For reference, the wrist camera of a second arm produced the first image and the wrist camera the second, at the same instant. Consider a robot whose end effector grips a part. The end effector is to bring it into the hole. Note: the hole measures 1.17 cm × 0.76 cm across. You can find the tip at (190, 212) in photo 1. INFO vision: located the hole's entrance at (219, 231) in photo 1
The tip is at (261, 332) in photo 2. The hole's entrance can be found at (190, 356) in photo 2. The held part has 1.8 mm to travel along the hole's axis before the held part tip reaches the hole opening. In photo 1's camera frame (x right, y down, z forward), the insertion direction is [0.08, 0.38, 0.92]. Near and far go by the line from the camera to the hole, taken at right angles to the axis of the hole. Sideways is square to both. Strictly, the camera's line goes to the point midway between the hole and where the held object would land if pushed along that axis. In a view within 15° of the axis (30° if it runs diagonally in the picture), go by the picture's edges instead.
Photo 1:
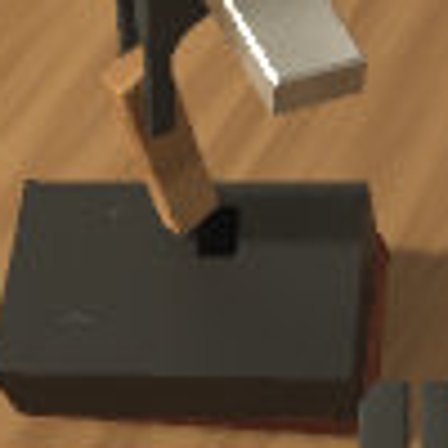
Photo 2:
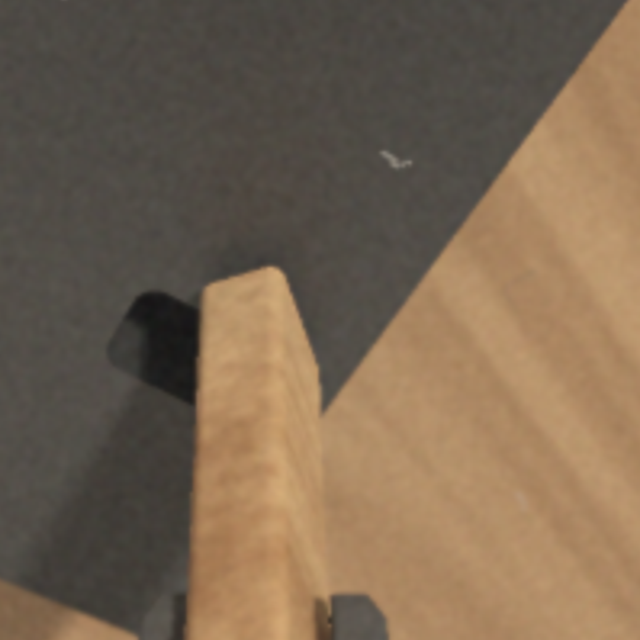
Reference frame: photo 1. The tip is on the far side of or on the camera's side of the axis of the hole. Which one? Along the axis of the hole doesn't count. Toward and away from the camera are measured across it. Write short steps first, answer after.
Photo 1: tip at (190, 212), hole at (219, 231)
Photo 2: tip at (261, 332), hole at (190, 356)
Let g be the gap along the axis, d the offset away from photo 1's camera, and s the offset to the right in photo 1
s ≈ -3.8 mm
In photo 1 it looks 5.0 mm out along the axis: 0.58 g + 0.81 d + 0.01 s = 5.0
In photo 2 it looks 5.0 mm across the axis (right is positive): 1.0 d - 0.04 s = 5.0
Solving: g = 1.9 mm, d = 4.8 mm
Final answer: Far side
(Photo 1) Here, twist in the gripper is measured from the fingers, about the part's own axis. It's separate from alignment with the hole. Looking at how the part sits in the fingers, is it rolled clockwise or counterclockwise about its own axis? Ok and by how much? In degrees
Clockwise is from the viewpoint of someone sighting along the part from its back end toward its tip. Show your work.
Across its tip, its midline runs from (170, 229) to (210, 195)
Square in the fingers, that would run from (166, 224) to (215, 201)
So it's rolled about 18° counterclockwise
Final answer: Counterclockwise, 18 degrees
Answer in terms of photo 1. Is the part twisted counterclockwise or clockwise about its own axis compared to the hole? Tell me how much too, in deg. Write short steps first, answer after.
Across its tip, its midline runs from (170, 229) to (210, 195)
Matched to the hole, that would run from (187, 235) to (194, 189)
So it's rolled about 41° clockwise
Final answer: Clockwise, 41 degrees
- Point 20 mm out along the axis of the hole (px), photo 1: (196, 167)
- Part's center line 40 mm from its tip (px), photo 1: (136, 71)
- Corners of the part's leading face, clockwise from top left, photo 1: (160, 220), (199, 186), (221, 204), (181, 239)
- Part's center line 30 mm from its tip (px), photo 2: (260, 609)
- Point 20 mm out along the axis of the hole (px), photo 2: (181, 526)
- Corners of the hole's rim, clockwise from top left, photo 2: (144, 282), (283, 352), (233, 425), (98, 360)
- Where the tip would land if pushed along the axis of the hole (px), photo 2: (261, 319)
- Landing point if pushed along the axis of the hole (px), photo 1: (192, 218)
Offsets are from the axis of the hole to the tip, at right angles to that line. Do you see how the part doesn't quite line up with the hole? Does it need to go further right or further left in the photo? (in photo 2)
It needs to go further left.
